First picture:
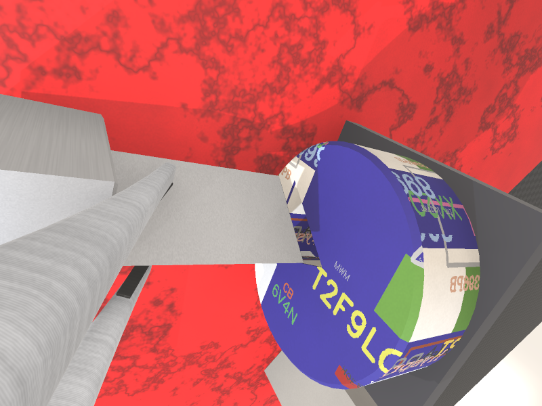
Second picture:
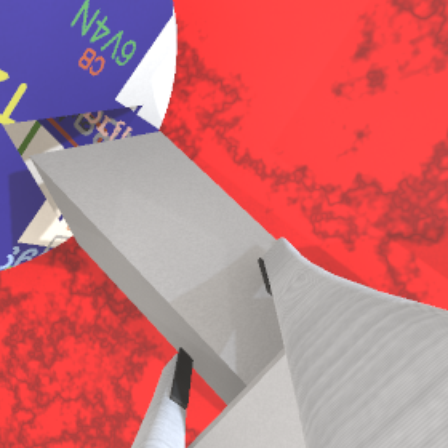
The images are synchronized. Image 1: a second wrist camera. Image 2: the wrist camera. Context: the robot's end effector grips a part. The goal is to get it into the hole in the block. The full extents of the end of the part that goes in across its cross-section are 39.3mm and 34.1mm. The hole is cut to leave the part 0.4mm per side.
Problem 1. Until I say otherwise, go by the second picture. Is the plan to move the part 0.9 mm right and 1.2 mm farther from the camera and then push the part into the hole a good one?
No. That move goes the wrong way. Shift the part 0.9 mm right and 1.2 mm closer to the camera. Then slide it straight in.
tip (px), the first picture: [277, 229]
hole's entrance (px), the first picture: [291, 233]
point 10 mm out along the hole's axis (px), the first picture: [272, 232]
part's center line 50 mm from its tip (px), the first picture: [157, 223]
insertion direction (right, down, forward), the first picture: [0.84, 0.09, 0.54]
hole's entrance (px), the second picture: [73, 154]
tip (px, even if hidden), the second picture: [90, 177]
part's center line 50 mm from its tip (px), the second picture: [222, 312]
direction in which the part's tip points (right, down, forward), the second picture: [-0.68, -0.70, 0.23]
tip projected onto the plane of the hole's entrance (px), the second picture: [72, 159]
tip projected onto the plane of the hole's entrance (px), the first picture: [291, 230]
